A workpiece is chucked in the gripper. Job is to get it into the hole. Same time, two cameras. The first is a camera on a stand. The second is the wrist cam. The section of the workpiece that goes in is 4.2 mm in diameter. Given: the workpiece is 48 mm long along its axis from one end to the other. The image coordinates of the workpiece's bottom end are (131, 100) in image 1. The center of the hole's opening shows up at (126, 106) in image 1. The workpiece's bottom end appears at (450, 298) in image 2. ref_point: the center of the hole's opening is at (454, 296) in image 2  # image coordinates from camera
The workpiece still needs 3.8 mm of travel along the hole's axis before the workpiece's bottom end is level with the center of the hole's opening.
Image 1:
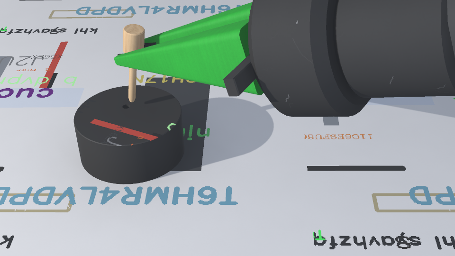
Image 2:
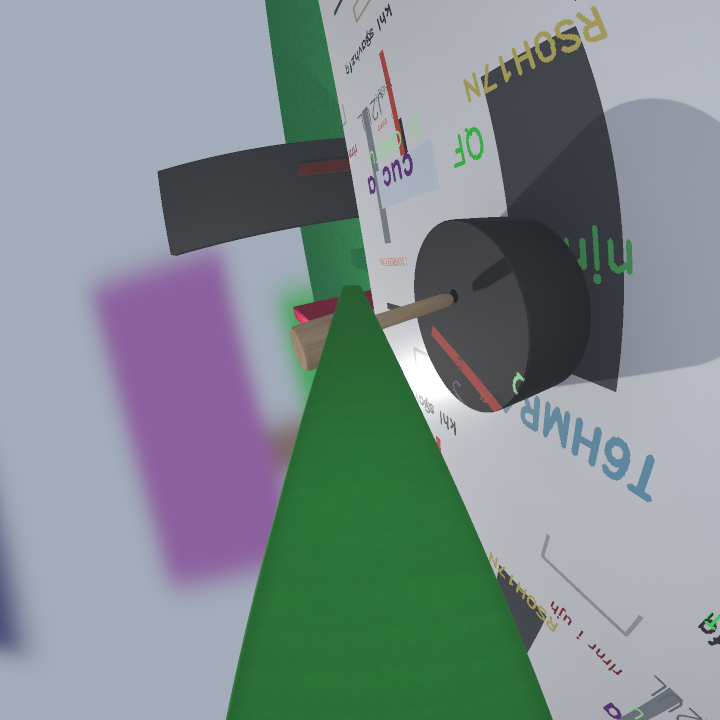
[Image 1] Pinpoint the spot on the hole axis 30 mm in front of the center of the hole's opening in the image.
(120, 61)
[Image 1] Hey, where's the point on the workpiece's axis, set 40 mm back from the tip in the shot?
(133, 41)
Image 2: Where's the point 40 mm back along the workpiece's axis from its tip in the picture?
(328, 339)
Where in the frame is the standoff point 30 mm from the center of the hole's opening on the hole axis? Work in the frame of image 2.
(365, 315)
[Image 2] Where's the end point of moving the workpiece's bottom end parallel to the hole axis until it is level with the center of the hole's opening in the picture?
(460, 296)
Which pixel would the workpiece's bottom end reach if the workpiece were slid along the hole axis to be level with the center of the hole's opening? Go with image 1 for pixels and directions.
(132, 106)
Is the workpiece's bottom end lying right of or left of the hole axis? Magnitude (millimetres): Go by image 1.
Right, 3.7 mm
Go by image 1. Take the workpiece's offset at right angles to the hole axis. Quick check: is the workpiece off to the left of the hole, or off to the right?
It's off to the right.
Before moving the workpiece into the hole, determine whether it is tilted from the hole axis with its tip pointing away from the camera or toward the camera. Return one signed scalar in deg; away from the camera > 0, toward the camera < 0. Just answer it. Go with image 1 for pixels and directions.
+4.6
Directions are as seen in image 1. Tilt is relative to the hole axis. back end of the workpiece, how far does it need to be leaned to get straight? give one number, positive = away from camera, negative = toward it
+4.6°
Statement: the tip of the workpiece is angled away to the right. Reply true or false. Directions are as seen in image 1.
false
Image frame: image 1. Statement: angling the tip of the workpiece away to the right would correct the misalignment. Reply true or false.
true
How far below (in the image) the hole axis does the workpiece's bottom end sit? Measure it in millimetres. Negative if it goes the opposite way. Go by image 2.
+0.6
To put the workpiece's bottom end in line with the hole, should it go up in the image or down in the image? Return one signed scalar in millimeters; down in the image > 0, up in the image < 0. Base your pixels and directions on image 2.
-0.6
